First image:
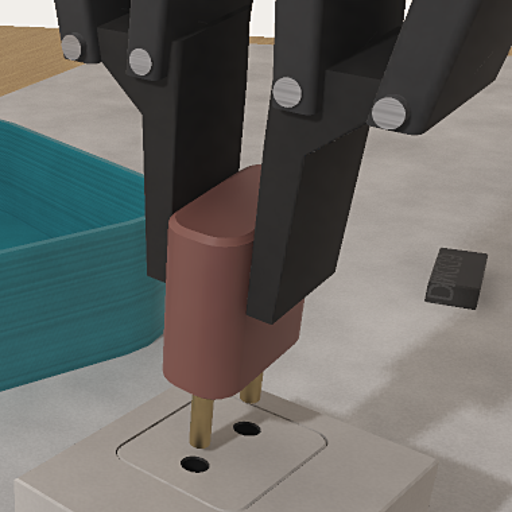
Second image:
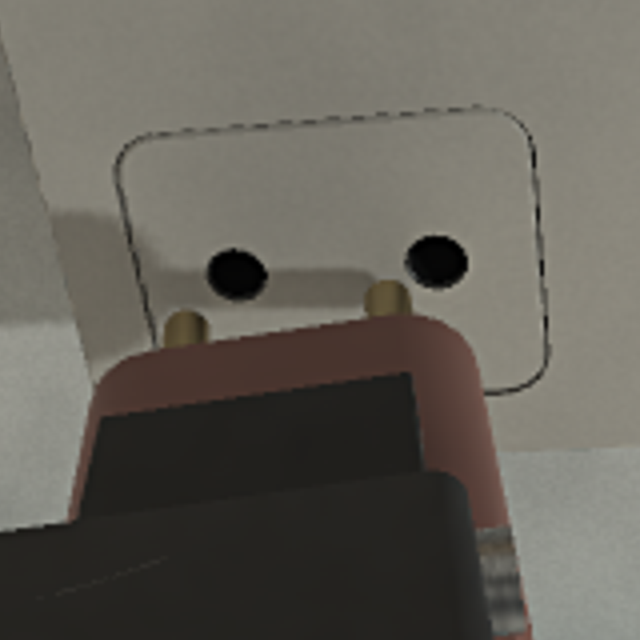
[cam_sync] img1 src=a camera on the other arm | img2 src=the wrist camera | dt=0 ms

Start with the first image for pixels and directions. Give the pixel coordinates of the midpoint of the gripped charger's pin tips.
(225, 420)
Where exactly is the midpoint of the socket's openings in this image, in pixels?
(221, 446)
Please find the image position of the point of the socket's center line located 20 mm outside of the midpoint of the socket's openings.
(230, 363)
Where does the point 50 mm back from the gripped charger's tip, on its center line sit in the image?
(244, 216)
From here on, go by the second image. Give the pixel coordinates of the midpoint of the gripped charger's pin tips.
(286, 312)
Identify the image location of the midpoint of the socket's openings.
(335, 269)
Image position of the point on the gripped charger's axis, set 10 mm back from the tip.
(286, 365)
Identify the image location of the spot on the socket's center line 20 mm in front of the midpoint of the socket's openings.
(310, 393)
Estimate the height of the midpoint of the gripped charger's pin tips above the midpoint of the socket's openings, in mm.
3.1 mm
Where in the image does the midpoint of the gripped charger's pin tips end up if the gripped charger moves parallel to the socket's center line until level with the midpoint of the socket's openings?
(291, 294)
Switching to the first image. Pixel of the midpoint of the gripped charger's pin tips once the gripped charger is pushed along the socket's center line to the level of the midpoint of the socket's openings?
(223, 432)
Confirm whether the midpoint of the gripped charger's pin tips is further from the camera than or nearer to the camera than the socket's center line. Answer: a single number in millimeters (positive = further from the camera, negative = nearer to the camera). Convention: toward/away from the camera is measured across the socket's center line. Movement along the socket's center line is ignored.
5.3
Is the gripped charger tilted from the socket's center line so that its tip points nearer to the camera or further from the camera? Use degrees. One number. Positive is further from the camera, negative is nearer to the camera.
9
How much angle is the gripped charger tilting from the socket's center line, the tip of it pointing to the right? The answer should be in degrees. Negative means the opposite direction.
0
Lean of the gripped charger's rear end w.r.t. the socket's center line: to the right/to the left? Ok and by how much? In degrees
0°
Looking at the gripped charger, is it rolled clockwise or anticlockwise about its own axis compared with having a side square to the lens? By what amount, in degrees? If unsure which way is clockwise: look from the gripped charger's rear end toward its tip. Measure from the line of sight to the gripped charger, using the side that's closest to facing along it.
clockwise, 30°
